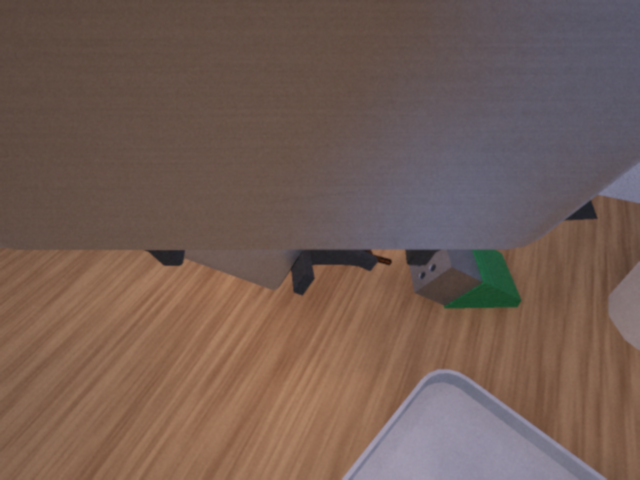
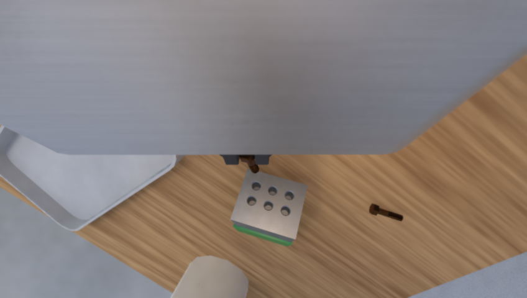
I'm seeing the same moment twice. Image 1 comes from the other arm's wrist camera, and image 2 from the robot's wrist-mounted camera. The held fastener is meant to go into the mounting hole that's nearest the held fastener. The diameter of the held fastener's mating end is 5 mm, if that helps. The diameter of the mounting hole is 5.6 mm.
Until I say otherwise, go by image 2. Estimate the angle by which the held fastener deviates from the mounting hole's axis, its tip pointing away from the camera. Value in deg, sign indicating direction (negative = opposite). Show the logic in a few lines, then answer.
Tip at (255, 169)
20 mm back along its center line: (247, 155)
If it were straight, that would be at (254, 156)
The difference has a component of 2.5 px farther from the camera
At about 1.79 px/mm, that's 2.5 / 1.79 = 1.4 mm
Its rear end leans asin(1.4 / 20) = 4° that way, so its tip points closer to the camera
Final answer: -4
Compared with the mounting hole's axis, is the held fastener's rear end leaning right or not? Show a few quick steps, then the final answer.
Tip at (255, 169)
20 mm back along its center line: (247, 155)
If it were straight, that would be at (254, 156)
The difference has a component of 6.3 px left
At about 1.94 px/mm, that's 6.3 / 1.94 = 3.2 mm
Its rear end leans asin(3.2 / 20) = 9° that way, so its tip points right
Final answer: no
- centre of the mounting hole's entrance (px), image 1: (422, 275)
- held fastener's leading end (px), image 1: (389, 262)
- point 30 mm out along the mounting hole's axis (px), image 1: (391, 261)
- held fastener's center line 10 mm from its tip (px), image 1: (379, 259)
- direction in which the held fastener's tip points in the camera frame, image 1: [0.84, 0.24, 0.49]
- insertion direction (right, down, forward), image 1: [0.85, 0.37, 0.37]
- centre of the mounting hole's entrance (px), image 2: (256, 185)
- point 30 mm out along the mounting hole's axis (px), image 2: (254, 172)
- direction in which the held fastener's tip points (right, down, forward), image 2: [0.17, 0.45, 0.88]
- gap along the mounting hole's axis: 30.5 mm
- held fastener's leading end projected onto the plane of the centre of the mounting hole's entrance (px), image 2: (256, 184)
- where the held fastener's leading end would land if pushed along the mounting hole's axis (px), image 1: (420, 276)
